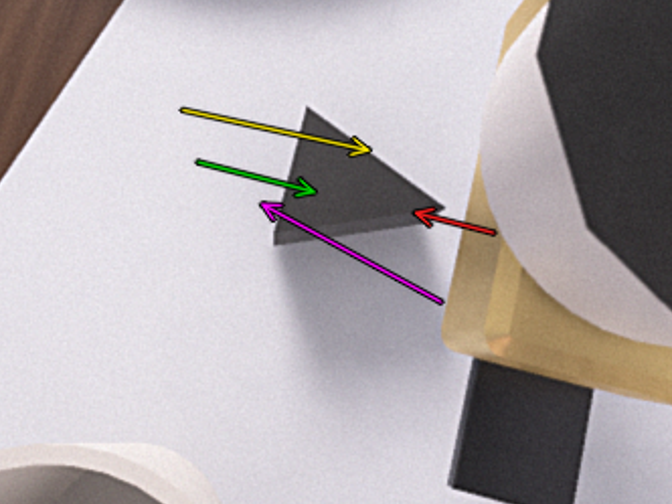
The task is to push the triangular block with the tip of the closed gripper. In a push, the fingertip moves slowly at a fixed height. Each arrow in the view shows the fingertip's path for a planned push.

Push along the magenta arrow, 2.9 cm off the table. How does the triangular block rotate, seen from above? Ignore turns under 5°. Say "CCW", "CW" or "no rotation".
CW
